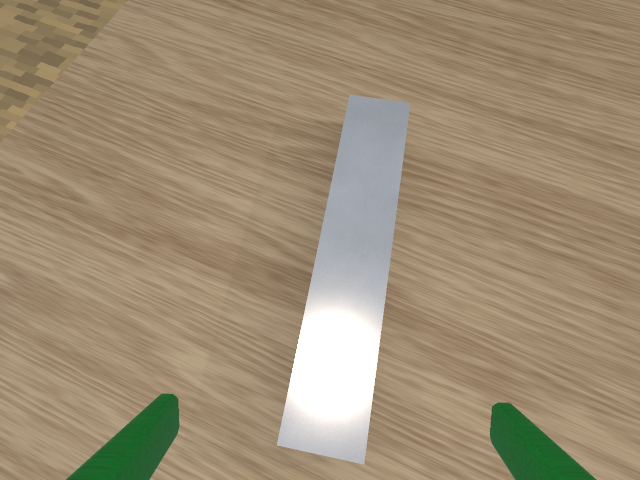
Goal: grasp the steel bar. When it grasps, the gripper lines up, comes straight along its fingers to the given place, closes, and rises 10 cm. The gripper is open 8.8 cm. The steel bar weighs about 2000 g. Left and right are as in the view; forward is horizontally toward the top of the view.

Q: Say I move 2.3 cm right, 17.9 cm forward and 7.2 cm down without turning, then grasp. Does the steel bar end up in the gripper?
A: No.

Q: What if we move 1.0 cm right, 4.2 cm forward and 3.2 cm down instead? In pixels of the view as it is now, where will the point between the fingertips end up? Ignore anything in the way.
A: (354, 298)

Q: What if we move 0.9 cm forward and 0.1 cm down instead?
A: (333, 383)

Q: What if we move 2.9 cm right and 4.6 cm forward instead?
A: (419, 263)

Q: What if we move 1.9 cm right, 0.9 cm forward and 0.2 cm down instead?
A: (397, 381)

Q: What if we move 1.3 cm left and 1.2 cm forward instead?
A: (287, 373)

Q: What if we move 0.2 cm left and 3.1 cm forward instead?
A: (325, 307)

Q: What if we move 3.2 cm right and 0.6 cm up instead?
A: (455, 418)

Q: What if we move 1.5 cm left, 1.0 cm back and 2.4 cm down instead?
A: (285, 447)
